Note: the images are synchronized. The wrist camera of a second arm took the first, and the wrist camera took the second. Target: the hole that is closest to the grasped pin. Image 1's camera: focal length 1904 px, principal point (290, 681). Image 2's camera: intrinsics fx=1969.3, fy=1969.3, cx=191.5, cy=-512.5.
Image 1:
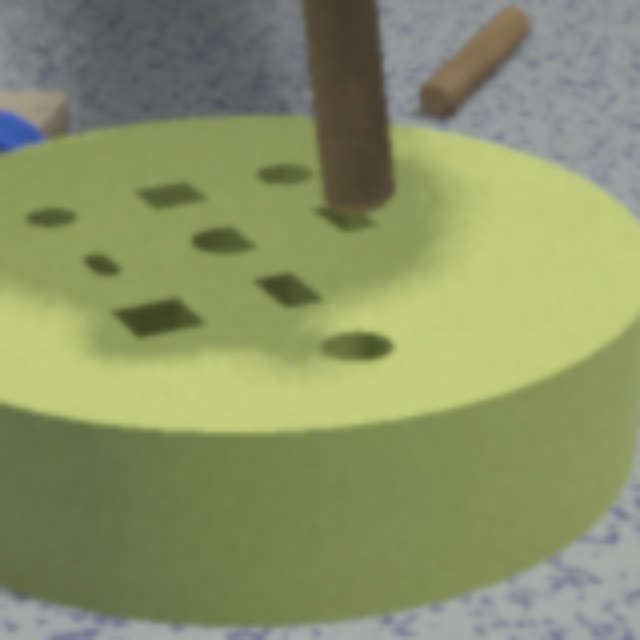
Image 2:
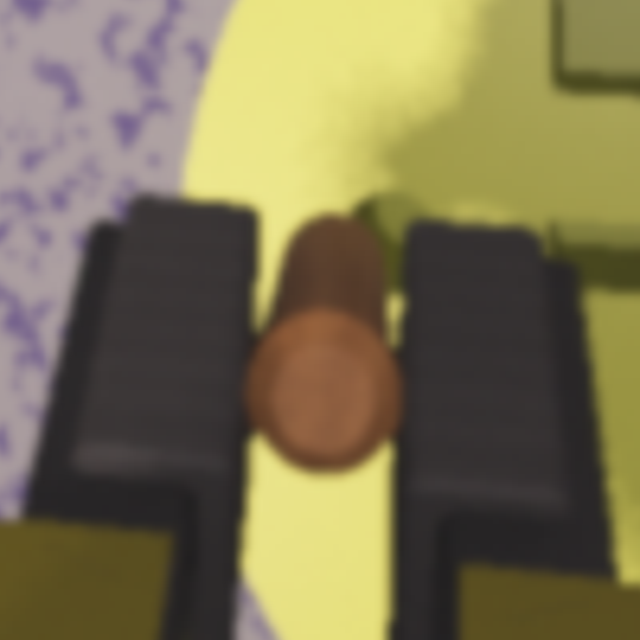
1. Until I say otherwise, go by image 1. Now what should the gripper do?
Tilt the grasped pin's tail end 6.5° right and 5.6° closer to the camera, pivoting on its tip. Shift the grasped pin 3.0 mm farther from the camera. Then slide it straight in.
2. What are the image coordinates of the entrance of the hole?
(358, 346)
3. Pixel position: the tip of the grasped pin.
(360, 207)
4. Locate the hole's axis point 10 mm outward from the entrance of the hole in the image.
(359, 275)
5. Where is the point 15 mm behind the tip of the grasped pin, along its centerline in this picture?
(348, 85)
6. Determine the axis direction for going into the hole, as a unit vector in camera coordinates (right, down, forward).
[0.01, 0.82, 0.57]
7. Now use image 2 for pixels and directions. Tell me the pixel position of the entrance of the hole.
(390, 242)
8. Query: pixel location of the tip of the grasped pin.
(332, 264)
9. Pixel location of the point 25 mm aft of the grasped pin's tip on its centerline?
(329, 307)
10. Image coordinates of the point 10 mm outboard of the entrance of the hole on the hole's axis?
(377, 261)
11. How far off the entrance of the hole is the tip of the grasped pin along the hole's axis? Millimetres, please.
20.2 mm
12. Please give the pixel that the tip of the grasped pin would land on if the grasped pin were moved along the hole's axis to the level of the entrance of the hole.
(362, 226)
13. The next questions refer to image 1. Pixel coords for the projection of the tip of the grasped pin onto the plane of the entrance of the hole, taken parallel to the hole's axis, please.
(359, 356)
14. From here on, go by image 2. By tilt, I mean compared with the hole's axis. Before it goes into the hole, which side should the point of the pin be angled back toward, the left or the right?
It should be angled back toward the right.
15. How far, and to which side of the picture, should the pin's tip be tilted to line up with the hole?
8.1° to the right
